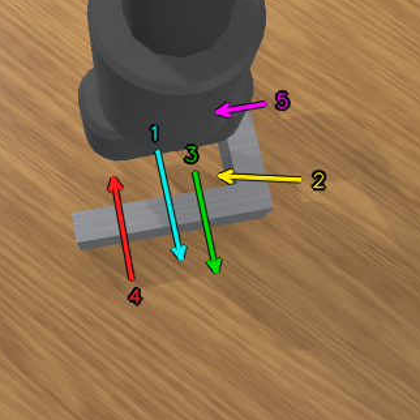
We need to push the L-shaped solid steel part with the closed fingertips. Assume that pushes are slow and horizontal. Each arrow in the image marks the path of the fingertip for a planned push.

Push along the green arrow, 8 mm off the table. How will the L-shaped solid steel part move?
It slides along with almost no turn.

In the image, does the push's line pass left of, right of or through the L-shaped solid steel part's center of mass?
Through it

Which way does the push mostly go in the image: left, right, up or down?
down
